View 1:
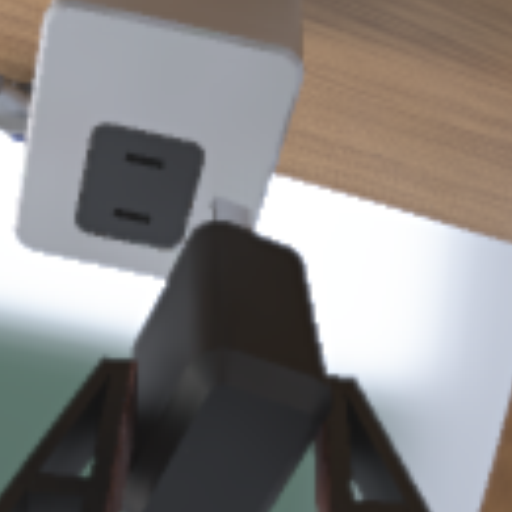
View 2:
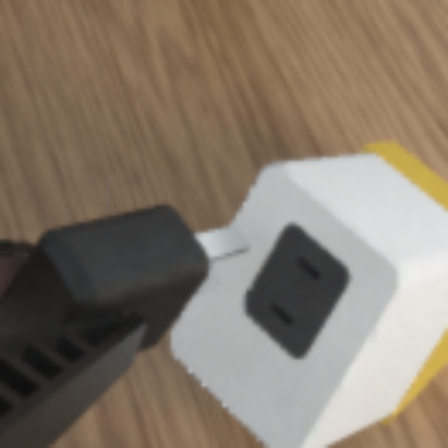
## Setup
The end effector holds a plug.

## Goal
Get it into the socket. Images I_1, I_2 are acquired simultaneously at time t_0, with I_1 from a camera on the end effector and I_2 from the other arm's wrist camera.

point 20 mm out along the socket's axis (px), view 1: (121, 267)

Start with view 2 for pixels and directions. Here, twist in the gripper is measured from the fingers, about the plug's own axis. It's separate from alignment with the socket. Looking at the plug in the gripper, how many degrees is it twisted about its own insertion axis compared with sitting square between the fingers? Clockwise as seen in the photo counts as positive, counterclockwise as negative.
21.5°

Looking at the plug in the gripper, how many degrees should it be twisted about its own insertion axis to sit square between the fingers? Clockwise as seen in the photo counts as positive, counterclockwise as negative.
-21.5°
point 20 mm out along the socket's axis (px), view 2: (238, 306)
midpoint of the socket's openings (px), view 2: (294, 291)
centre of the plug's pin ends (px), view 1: (214, 233)

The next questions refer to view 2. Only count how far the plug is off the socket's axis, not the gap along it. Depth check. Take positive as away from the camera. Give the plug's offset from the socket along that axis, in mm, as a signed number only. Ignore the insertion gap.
+10
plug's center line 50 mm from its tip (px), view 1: (223, 466)
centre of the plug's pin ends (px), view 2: (228, 256)

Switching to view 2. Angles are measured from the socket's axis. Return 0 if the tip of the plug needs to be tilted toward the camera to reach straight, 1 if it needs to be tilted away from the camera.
1

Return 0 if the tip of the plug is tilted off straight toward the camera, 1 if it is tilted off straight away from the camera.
0
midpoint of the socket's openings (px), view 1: (138, 189)
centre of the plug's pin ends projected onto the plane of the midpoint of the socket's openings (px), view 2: (249, 252)
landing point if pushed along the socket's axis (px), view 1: (217, 205)

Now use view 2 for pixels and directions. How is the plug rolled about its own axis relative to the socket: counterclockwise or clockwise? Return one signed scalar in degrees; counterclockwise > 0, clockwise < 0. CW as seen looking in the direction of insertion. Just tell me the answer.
-11.5

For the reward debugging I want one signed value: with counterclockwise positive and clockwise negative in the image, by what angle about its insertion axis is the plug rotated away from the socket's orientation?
-11.5°
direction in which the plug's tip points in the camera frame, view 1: [-0.01, -0.35, 0.94]

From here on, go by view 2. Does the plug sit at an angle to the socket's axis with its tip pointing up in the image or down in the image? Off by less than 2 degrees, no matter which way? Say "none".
up

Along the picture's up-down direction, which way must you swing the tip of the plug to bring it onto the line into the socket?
Downward
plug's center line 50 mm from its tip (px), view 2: (34, 312)

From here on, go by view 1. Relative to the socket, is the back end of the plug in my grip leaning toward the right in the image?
Yes

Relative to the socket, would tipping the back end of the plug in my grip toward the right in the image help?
No
